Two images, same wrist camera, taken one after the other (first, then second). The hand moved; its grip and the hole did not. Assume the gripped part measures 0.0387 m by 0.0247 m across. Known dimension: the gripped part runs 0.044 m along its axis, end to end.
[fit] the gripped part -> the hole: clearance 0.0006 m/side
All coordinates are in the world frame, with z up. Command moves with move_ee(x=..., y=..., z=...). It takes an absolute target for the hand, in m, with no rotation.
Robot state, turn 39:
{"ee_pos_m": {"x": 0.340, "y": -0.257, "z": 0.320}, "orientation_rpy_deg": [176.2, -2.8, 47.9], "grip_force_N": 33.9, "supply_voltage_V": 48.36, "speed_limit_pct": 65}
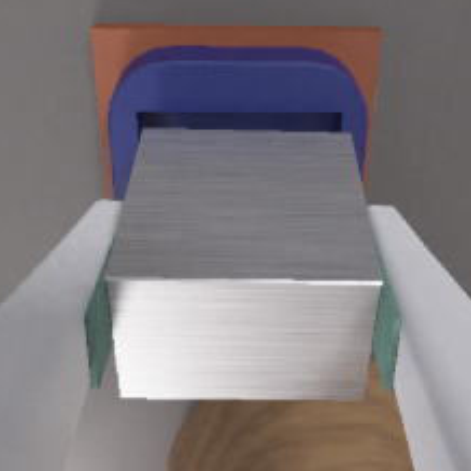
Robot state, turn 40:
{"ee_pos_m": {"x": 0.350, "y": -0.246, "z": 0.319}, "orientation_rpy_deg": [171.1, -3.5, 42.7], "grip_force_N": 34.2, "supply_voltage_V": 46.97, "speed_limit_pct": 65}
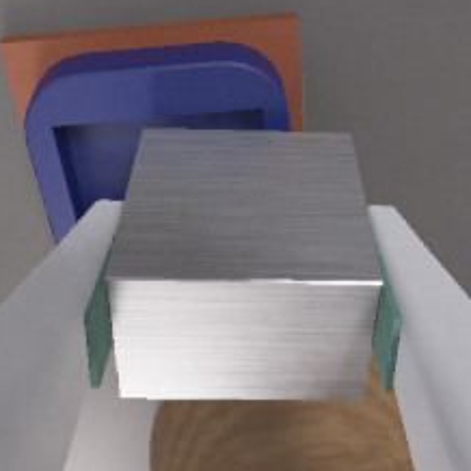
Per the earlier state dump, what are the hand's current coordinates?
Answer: {"x": 0.350, "y": -0.246, "z": 0.319}
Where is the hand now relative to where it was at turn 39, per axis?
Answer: {"x": 0.010, "y": 0.011, "z": -0.001}
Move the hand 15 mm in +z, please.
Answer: move_ee(x=0.350, y=-0.246, z=0.334)
